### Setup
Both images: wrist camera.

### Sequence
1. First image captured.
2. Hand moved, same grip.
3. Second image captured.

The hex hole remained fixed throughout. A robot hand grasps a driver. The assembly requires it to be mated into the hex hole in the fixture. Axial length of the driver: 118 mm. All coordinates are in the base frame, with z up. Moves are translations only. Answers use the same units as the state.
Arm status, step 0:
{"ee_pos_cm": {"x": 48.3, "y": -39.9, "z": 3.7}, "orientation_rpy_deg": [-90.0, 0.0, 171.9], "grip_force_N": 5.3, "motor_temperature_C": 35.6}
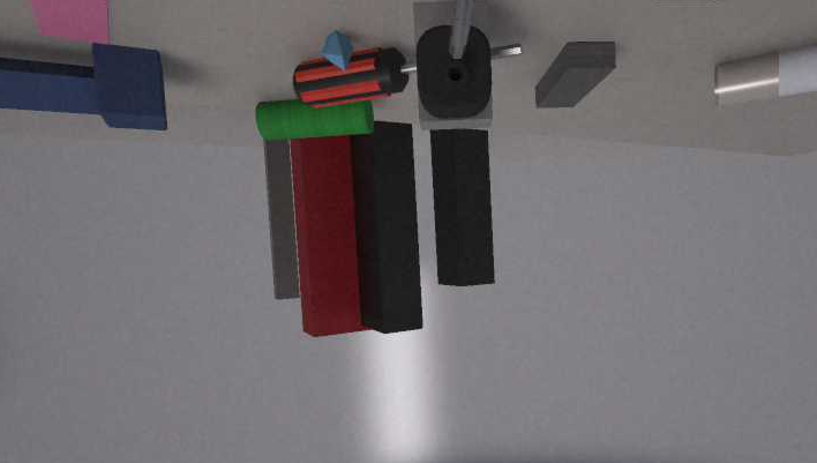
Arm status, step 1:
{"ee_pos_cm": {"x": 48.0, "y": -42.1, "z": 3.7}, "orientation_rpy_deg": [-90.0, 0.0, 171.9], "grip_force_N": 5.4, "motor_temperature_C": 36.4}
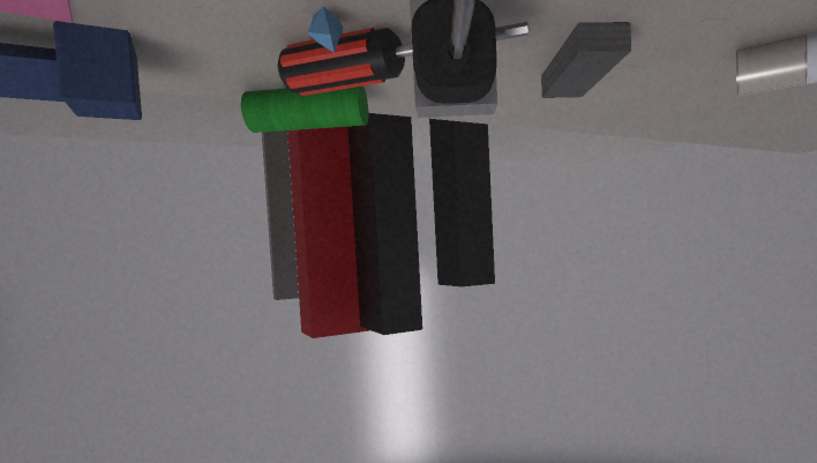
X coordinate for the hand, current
48.0
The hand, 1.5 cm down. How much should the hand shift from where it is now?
{"x": 0.0, "y": 0.0, "z": -1.5}
